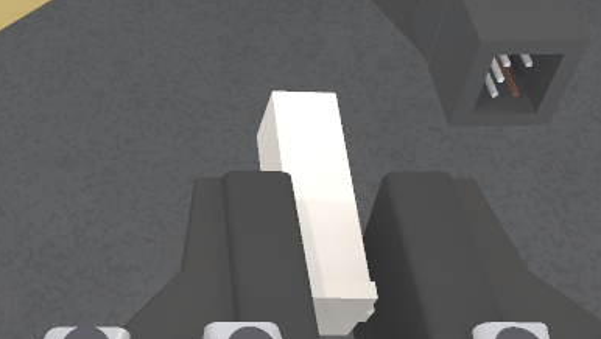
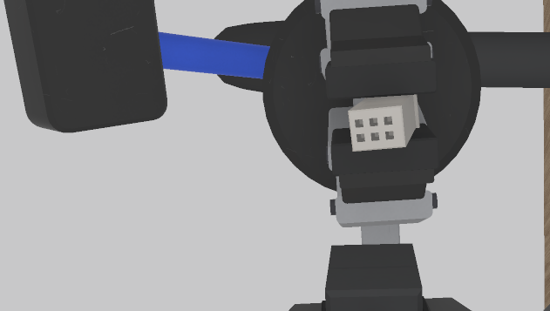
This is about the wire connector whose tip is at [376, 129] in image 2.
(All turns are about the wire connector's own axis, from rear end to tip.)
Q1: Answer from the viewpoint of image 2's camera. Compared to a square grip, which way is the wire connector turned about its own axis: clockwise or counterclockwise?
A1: Counterclockwise
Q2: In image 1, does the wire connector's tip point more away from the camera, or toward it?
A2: Away
